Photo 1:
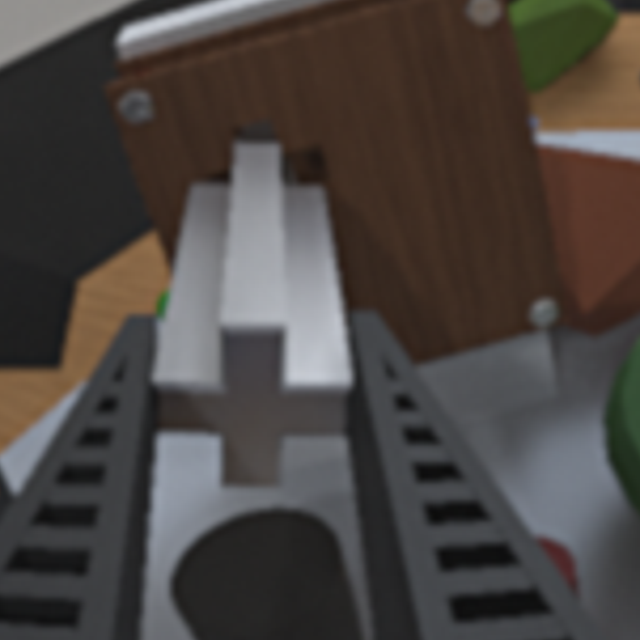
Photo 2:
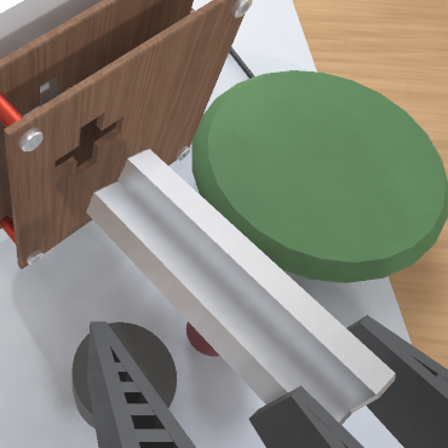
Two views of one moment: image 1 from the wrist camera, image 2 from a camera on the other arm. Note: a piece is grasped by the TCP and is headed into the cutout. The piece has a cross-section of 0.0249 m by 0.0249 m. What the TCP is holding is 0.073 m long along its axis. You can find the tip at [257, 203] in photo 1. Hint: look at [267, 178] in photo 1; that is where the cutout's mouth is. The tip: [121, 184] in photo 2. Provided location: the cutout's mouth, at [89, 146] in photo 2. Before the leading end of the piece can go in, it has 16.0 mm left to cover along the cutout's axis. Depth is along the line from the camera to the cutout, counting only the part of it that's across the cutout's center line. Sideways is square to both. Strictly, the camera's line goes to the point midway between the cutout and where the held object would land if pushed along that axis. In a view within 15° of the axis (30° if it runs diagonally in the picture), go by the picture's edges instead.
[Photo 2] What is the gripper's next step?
Tilt the piece's tail end 3° away from the camera, pivoting on its tip. Roll it 17° counterclockwise, as seen from its tail end. Shift the piece 0.9 mm right and 2.8 mm away from the camera. Then slide it straight in.
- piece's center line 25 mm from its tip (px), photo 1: [255, 256]
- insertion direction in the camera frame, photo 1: [0.01, -0.32, 0.95]
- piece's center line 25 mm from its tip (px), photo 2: [187, 249]
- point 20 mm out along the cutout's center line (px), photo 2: [136, 194]
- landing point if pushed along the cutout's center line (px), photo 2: [84, 145]
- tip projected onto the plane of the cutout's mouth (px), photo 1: [255, 171]
